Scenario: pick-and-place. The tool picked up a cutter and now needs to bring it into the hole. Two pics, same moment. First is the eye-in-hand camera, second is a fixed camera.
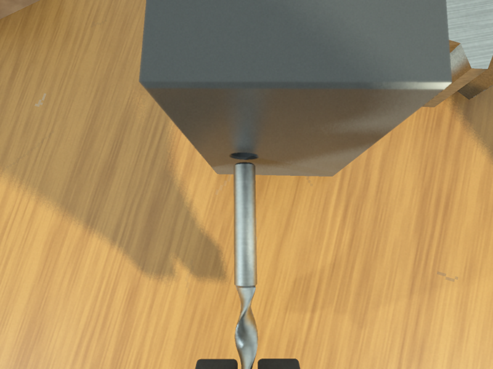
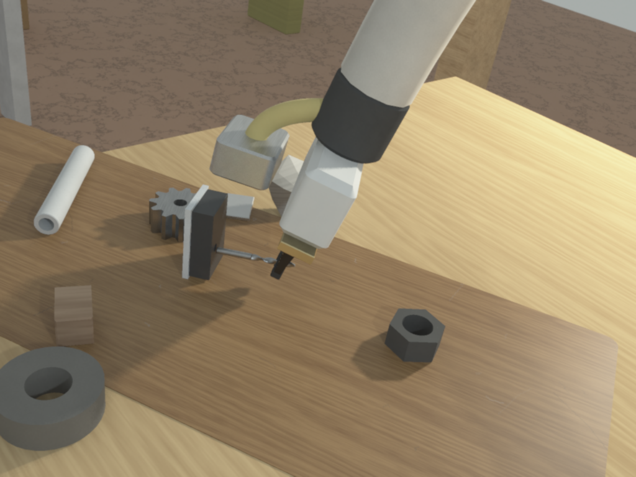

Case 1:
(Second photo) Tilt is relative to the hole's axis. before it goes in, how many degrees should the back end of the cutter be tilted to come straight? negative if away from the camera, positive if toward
+2°

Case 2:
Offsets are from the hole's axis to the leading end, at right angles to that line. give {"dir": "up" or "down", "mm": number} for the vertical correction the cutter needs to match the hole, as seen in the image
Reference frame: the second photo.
{"dir": "up", "mm": 1.3}

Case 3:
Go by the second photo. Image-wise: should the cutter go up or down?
Up

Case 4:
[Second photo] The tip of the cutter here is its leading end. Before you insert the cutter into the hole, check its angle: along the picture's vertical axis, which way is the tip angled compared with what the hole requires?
Down

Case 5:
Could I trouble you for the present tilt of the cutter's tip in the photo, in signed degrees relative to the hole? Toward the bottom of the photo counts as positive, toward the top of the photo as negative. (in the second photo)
+2°

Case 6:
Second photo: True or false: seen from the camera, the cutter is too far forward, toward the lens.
False
